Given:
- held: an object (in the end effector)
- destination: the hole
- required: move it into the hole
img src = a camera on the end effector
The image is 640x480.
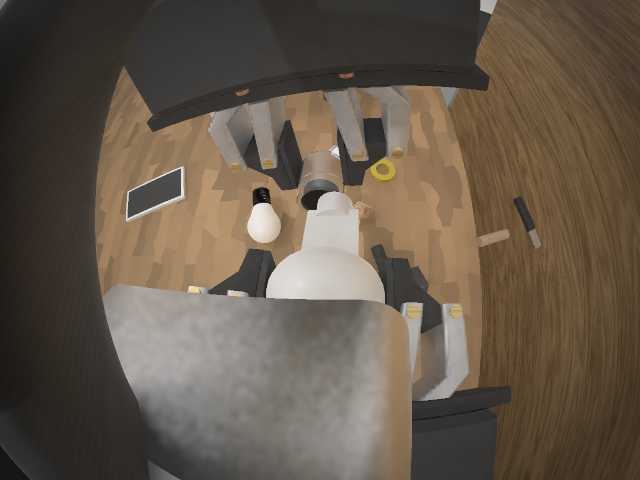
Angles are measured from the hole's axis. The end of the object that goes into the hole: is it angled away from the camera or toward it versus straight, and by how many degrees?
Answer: Away from the camera, 3°
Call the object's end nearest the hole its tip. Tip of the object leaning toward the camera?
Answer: No
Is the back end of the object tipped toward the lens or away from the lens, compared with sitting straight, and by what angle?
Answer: Toward the lens, 3°
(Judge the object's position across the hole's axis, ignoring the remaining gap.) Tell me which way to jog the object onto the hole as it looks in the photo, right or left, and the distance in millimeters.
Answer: Left, 6.4 millimeters
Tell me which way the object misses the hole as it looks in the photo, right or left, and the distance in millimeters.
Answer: Right, 6.4 millimeters
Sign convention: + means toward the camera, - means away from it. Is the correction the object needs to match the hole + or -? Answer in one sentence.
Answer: The correction is -.
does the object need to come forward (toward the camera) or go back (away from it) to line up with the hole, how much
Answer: back, 2.7 mm
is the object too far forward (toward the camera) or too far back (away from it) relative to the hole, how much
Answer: too far forward, 2.7 mm
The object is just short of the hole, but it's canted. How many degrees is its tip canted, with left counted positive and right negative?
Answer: -2°
